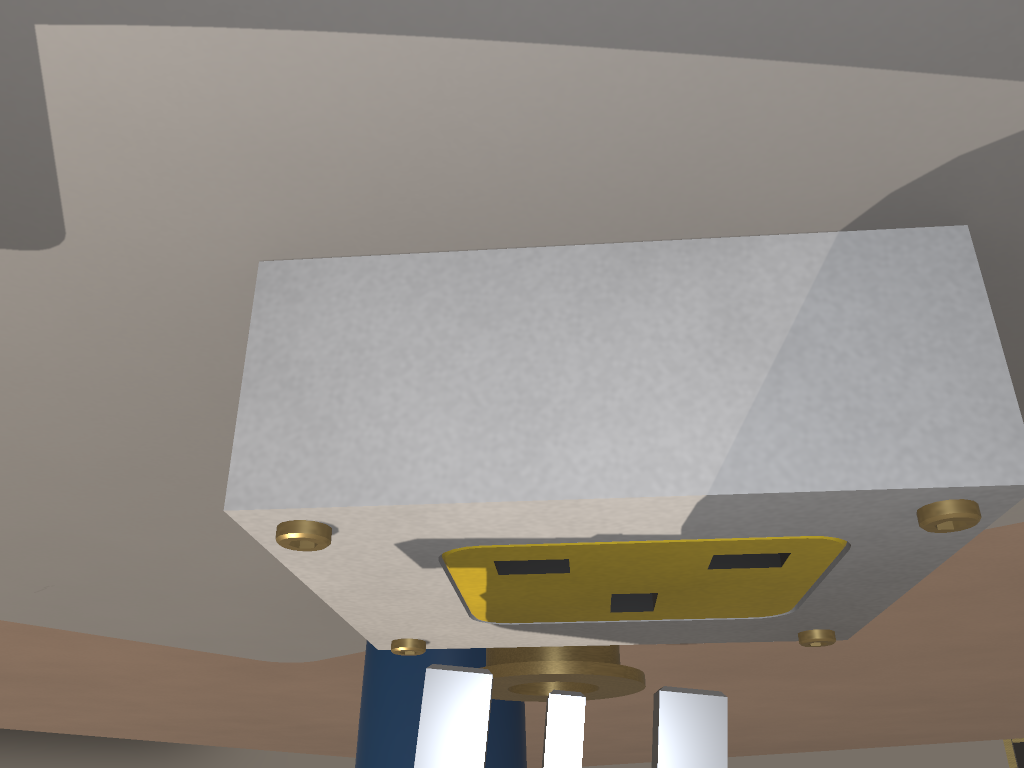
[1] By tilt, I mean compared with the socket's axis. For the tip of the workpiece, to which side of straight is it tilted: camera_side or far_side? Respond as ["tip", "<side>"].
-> ["tip", "camera_side"]
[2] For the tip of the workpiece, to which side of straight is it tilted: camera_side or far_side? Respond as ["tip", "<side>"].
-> ["tip", "camera_side"]
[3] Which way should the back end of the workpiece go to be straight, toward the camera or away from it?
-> Toward the camera, by 3°.
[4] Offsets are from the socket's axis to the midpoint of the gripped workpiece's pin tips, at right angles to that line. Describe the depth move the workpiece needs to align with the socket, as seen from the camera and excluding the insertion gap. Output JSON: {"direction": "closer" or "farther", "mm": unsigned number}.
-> {"direction": "farther", "mm": 2}
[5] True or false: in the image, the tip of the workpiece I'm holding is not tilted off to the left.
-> True
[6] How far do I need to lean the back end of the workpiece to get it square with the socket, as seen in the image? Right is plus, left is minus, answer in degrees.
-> 6°
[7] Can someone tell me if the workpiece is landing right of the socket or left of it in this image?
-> It's landing left of it.
